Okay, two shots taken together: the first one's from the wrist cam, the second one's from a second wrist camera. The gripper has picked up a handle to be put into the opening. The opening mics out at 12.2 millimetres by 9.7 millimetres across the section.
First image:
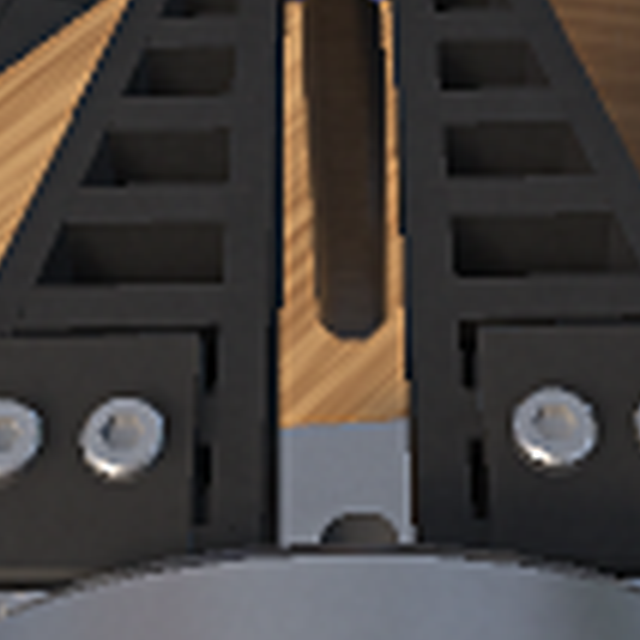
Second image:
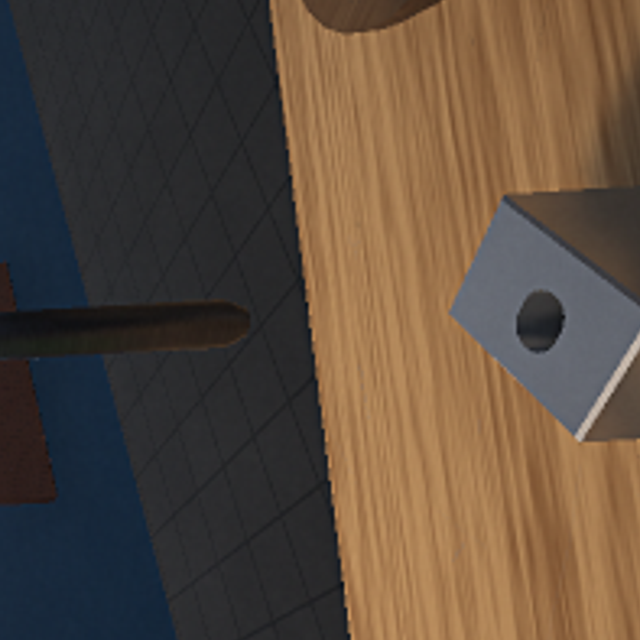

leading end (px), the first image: (353, 328)
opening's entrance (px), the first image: (359, 543)
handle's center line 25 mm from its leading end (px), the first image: (349, 217)
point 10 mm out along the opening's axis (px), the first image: (358, 512)
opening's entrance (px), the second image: (539, 321)
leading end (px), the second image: (243, 322)
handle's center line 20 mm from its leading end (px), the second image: (136, 328)
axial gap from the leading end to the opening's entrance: 0.0520 m
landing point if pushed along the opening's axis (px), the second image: (522, 305)
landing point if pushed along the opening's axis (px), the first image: (359, 513)
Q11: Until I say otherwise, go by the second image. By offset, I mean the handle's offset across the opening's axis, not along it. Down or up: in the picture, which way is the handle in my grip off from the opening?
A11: up
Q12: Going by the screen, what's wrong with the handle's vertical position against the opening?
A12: It's high
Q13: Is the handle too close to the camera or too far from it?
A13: Too far
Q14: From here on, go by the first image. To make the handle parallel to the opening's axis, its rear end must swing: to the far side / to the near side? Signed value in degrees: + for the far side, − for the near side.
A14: -0.7
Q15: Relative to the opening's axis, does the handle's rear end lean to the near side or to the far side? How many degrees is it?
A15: 0.7 degrees to the far side
